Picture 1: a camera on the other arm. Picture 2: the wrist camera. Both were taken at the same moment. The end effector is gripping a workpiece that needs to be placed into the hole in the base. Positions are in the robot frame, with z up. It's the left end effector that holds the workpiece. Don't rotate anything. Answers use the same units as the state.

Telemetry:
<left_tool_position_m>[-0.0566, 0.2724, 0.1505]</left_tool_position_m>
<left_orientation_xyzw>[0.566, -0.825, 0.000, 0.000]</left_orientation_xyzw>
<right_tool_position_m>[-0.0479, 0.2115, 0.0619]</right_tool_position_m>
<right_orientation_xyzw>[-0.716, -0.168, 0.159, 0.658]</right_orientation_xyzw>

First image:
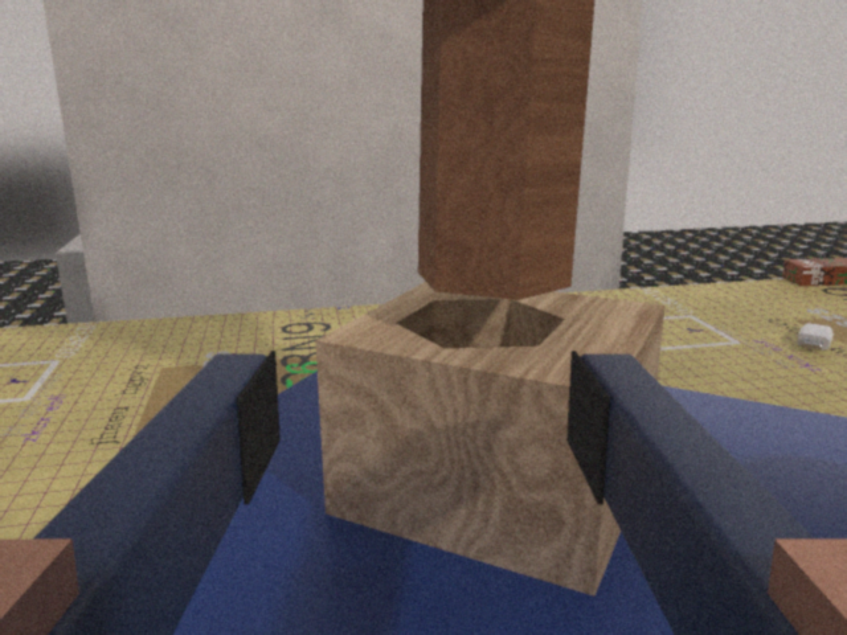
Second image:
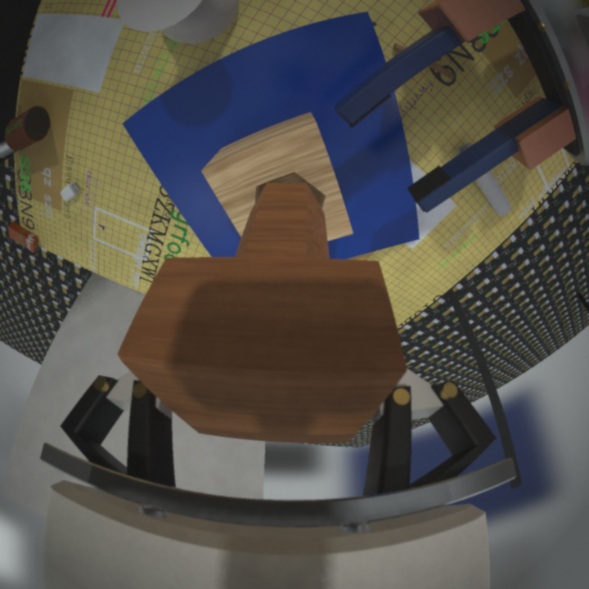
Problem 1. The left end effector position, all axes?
[-0.0566, 0.2724, 0.1505]
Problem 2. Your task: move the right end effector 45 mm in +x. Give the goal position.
[-0.0029, 0.2115, 0.0619]
